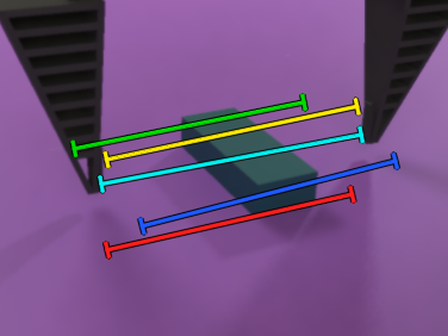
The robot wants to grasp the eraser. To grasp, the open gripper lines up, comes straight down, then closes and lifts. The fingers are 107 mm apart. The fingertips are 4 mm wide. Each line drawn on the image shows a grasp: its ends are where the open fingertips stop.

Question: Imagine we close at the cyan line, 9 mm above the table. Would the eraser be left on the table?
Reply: No
